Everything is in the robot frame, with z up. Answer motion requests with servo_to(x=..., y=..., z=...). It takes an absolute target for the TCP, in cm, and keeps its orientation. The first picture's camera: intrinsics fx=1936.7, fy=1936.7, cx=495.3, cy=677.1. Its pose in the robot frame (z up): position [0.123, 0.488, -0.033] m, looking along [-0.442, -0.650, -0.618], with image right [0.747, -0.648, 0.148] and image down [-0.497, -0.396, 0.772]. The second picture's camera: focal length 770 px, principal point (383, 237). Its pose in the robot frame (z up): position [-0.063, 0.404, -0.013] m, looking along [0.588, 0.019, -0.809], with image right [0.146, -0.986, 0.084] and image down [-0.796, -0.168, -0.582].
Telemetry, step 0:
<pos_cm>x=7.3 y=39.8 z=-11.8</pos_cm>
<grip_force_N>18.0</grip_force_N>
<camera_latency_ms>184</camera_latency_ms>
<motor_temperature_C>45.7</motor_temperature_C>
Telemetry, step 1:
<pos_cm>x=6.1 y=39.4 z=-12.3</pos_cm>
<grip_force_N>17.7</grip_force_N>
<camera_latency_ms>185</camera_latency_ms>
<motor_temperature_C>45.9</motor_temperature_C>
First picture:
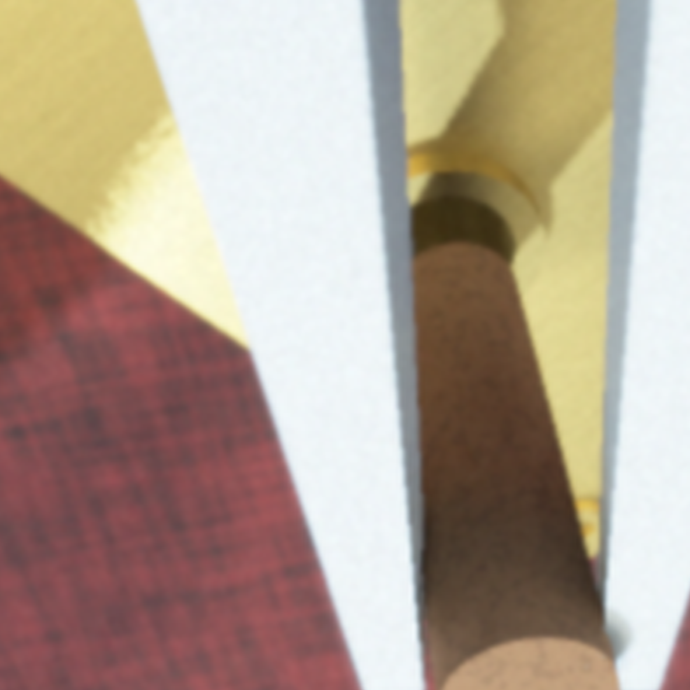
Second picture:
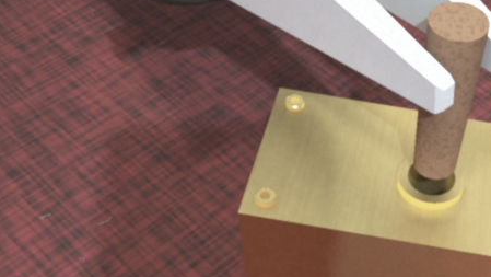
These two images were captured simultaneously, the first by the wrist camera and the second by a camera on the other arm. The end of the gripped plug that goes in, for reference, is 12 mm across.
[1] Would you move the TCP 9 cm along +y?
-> servo_to(x=6.1, y=48.4, z=-12.3)

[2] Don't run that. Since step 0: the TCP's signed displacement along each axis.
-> x=-1.2 y=-0.4 z=-0.5
